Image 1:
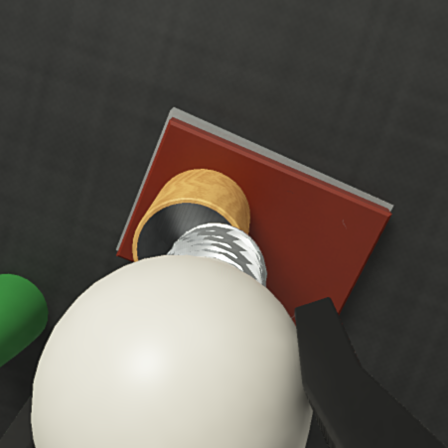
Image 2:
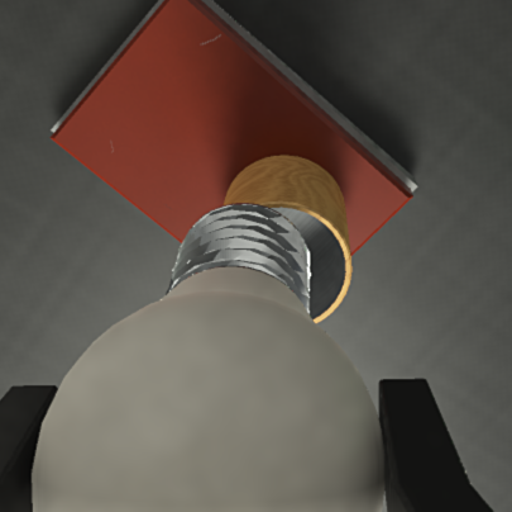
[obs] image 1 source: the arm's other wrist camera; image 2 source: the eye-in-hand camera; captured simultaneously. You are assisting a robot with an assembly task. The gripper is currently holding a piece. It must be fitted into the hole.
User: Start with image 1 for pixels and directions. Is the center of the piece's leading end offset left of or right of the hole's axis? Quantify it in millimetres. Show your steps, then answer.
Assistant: Leading end at (216, 268), hole at (188, 252)
Gap along the axis ≈ 4.8 mm
Pushed straight in, it lands at (218, 261)
Its miss has a component of 30.9 px right
Scale that way ≈ 3.8 px/mm
Offset = 30.9 / 3.8 = 8.1 mm
=> Right, 8.1 mm
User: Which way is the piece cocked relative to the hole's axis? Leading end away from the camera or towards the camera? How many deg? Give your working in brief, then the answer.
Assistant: Leading end at (216, 268)
50 mm back along its center line: (181, 377)
If it were straight, that would be at (189, 390)
The difference has a component of 9.8 px towards the camera
At about 5.07 px/mm, that's 9.8 / 5.07 = 1.9 mm
Its back end leans asin(1.9 / 50) = 2° that way, so its leading end points away from the camera
=> Away, 2°
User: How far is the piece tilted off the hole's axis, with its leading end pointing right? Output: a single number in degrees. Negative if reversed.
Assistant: 2
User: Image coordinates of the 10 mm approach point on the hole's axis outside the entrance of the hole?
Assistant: (183, 268)
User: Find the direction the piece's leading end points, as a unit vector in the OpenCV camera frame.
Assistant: [0.06, -0.22, 0.97]
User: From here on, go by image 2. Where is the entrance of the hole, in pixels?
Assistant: (279, 269)
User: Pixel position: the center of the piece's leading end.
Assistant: (245, 258)
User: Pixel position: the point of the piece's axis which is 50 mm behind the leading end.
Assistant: (217, 440)
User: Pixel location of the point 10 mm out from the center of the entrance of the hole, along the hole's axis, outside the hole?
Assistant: (277, 292)
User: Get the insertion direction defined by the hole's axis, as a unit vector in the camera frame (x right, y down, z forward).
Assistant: [0.01, -0.33, 0.95]
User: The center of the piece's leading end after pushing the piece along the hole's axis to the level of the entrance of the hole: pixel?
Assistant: (247, 248)
